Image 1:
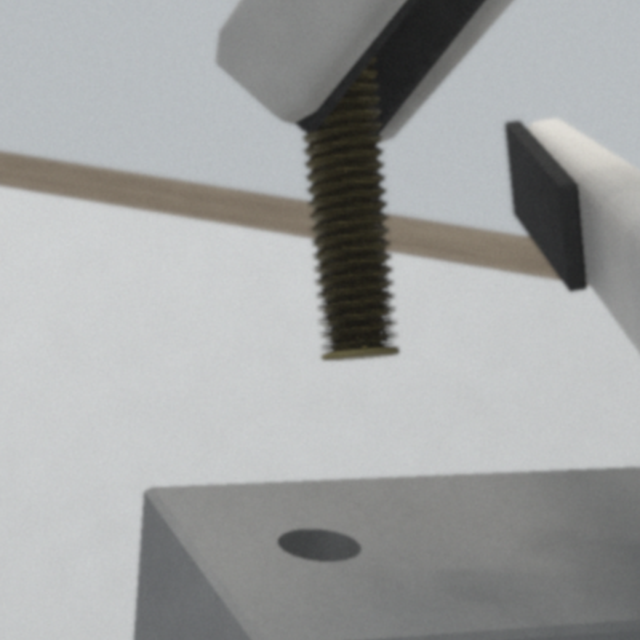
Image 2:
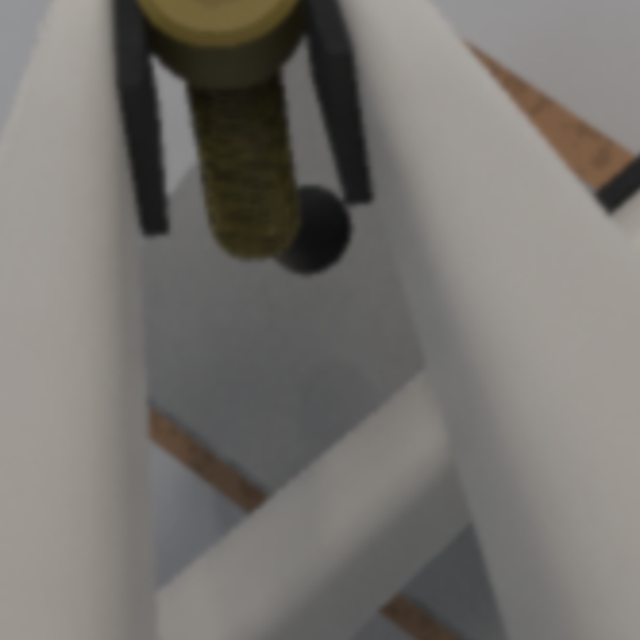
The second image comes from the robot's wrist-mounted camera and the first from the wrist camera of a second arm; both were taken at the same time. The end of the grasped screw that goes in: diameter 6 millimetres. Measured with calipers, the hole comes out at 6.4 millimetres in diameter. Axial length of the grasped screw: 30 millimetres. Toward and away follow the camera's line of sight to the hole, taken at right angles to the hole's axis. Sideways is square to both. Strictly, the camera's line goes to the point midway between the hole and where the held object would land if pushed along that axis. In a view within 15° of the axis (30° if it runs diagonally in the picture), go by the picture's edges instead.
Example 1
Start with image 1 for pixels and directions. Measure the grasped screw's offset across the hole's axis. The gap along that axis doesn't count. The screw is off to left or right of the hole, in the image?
Right

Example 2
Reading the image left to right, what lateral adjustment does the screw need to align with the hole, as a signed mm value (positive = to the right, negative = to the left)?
-2 mm

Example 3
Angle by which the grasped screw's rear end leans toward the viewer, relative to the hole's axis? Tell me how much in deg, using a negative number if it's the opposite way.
-19

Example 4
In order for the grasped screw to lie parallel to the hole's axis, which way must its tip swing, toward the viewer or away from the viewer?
Away

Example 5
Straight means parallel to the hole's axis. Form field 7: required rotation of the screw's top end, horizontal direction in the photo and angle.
Right, 11°

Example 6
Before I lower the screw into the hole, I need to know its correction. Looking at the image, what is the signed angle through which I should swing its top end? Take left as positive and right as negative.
-11°

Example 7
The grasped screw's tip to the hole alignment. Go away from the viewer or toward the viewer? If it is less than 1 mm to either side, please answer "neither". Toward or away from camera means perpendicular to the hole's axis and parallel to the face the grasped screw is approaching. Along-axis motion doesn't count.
neither

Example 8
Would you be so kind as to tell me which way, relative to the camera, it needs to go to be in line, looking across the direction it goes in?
Away from the camera
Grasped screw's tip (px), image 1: [360, 357]
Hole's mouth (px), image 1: [319, 544]
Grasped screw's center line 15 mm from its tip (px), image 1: [343, 152]
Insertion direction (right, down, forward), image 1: [-0.09, 0.95, 0.30]
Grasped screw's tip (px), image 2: [254, 222]
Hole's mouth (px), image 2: [307, 229]
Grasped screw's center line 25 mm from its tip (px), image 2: [225, 18]
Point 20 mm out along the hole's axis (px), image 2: [230, 183]
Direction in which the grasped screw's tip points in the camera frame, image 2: [0.06, 0.44, 0.89]
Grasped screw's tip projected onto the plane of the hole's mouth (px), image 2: [311, 254]
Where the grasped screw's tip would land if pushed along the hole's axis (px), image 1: [340, 550]
